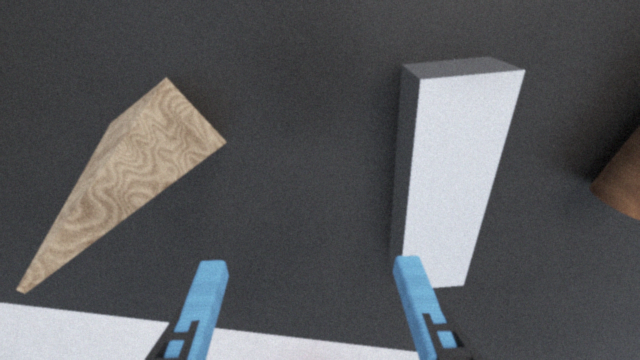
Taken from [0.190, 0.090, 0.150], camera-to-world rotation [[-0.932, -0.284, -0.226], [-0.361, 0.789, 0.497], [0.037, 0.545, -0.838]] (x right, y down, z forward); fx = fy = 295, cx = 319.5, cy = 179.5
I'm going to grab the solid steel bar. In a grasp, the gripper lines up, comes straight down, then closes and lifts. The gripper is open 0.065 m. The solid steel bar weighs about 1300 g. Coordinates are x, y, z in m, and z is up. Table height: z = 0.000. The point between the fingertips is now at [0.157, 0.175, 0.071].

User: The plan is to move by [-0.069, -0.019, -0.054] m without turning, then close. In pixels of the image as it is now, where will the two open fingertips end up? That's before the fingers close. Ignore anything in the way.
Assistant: [379, 196] and [492, 194]

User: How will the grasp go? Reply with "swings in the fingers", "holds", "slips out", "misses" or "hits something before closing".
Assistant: holds
